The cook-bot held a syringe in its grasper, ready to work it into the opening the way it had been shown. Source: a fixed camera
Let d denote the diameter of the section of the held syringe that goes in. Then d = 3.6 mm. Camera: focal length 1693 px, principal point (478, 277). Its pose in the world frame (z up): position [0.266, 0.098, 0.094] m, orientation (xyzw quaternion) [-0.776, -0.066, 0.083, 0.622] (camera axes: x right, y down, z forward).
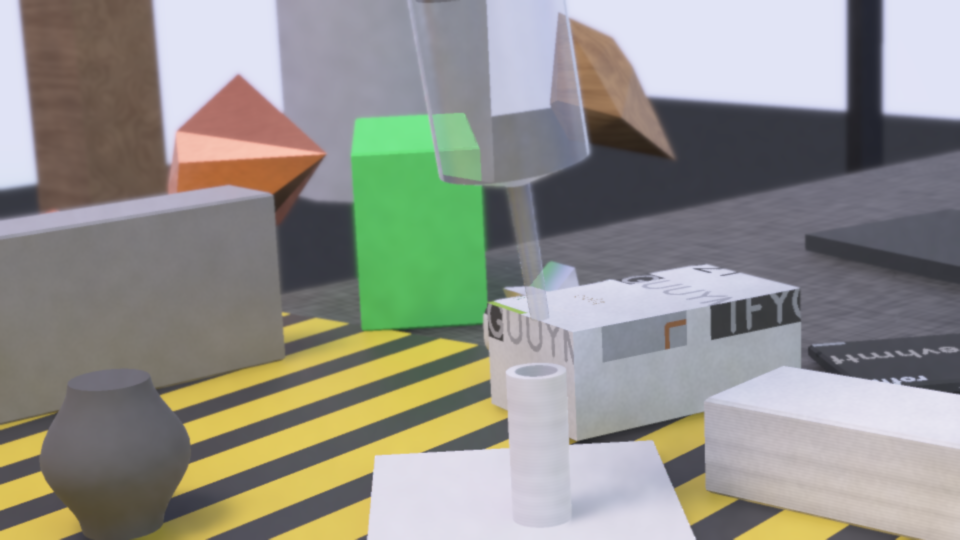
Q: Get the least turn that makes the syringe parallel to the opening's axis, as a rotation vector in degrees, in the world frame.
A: [-5, 6, 0]
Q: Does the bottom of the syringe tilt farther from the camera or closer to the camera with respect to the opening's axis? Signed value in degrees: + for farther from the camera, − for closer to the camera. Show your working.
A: If it were straight, the syringe would be seen about 76° from end-on
It's seen about 73° from end-on
Its back end leans 76 - 73 = 3° closer to the camera, so its bottom points farther from the camera
Answer: 3
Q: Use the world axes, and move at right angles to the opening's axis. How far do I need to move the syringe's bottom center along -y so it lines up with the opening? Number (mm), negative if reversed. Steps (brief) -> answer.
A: Move right ≈ -0.9 mm, along [0.98, 0.18, 0.00]
Move farther from the camera ≈ -1.4 mm, along [-0.18, 0.98, 0.00]
y: -0.9 × 0.18 + -1.4 × 0.98 = -1.5 mm
Answer: 1.5
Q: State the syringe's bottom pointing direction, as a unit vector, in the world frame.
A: [0.11, 0.08, -0.99]
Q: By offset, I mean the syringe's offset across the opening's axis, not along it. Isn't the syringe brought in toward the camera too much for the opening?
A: No
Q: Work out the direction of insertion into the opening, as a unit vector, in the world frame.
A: [0.00, 0.00, -1.00]
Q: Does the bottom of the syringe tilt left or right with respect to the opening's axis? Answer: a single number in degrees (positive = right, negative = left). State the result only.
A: 7
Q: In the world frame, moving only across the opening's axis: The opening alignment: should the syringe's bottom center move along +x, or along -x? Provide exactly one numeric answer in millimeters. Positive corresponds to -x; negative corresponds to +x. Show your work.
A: Move right ≈ -0.9 mm, along [0.98, 0.18, 0.00]
Move farther from the camera ≈ -1.4 mm, along [-0.18, 0.98, 0.00]
x: -0.9 × 0.98 + -1.4 × -0.18 = -0.6 mm
Answer: 0.6
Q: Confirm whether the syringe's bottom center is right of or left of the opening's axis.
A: Right
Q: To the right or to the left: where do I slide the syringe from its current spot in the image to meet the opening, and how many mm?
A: To the left, 0.9 mm
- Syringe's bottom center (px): (540, 318)
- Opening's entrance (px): (536, 370)
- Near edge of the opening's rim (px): (536, 376)
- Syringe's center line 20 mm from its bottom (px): (518, 190)
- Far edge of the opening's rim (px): (535, 365)
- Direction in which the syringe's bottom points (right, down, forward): [0.17, 0.95, 0.27]
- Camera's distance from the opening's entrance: 25.6 cm
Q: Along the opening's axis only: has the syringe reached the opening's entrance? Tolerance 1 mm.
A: No
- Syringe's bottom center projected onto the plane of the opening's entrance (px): (542, 368)
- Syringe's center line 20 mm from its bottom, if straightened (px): (534, 187)
